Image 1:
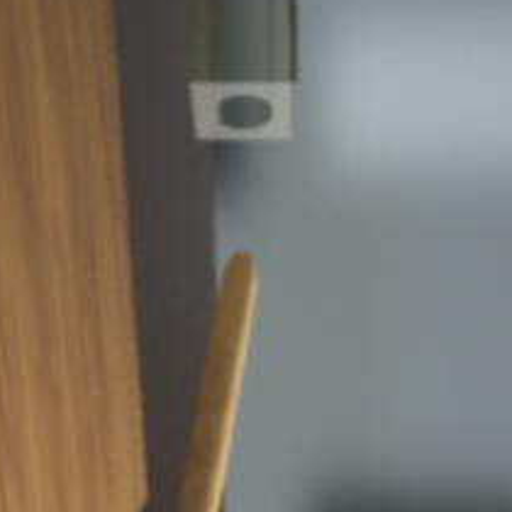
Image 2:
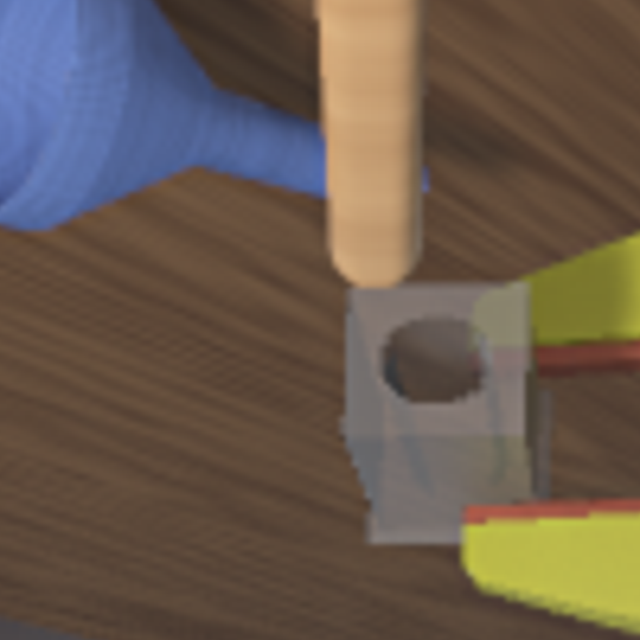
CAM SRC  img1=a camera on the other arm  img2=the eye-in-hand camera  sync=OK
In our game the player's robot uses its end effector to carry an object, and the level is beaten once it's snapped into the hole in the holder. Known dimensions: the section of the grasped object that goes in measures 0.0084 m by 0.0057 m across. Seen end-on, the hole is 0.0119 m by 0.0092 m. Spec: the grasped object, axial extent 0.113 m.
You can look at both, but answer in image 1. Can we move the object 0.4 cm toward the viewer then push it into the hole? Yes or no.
No. Swing the object's rear end 10° to the right and 6° away from the viewer, pivoting on its leading end. Then make that move, and guide it straight in.

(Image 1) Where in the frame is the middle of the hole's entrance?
(243, 113)

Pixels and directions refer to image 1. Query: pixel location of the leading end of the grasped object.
(243, 257)

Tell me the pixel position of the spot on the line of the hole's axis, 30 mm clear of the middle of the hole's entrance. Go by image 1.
(243, 289)

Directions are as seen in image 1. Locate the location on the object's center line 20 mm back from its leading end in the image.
(222, 372)

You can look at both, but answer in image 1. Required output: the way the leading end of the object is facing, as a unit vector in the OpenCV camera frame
[0.17, -0.96, 0.21]

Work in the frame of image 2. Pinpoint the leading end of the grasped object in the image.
(376, 273)

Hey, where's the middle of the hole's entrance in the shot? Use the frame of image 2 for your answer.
(435, 360)

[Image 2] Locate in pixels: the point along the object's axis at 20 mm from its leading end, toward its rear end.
(374, 146)

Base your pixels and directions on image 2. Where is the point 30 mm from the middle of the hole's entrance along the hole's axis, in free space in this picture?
(408, 245)

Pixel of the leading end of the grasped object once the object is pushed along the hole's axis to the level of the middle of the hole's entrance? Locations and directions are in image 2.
(400, 360)

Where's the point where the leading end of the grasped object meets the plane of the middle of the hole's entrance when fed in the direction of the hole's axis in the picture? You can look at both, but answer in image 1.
(243, 123)
